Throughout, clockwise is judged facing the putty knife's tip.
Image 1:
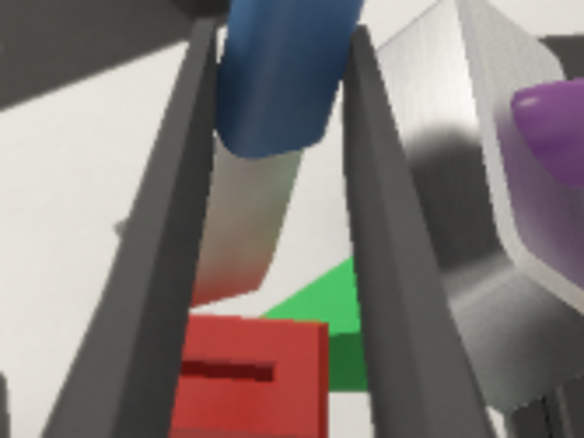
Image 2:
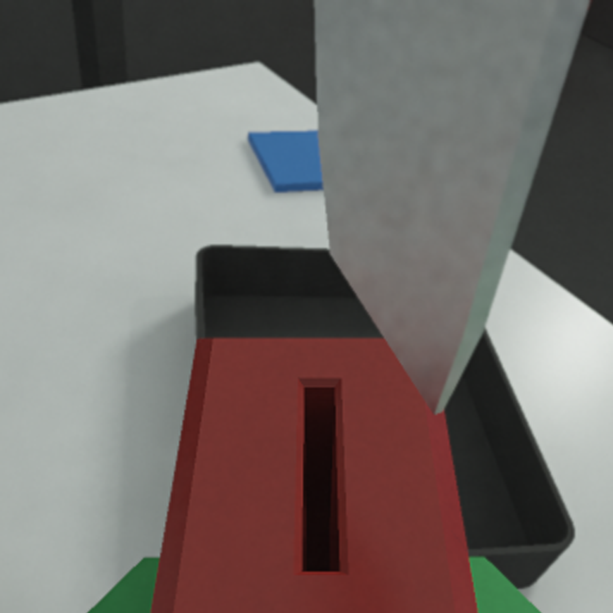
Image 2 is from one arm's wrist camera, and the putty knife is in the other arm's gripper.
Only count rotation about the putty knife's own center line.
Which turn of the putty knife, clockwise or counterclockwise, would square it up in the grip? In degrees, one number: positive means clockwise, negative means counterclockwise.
-22

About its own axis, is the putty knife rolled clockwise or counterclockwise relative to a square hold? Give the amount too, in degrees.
22 degrees clockwise

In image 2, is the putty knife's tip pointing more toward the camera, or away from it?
away
